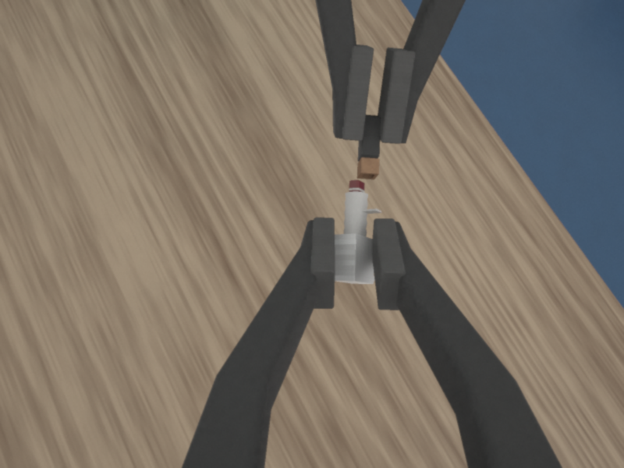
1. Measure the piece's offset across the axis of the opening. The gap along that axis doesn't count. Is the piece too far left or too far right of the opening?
left

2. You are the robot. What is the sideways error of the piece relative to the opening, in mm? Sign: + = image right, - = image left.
-4 mm

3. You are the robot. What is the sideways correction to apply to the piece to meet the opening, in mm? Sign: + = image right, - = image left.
+4 mm
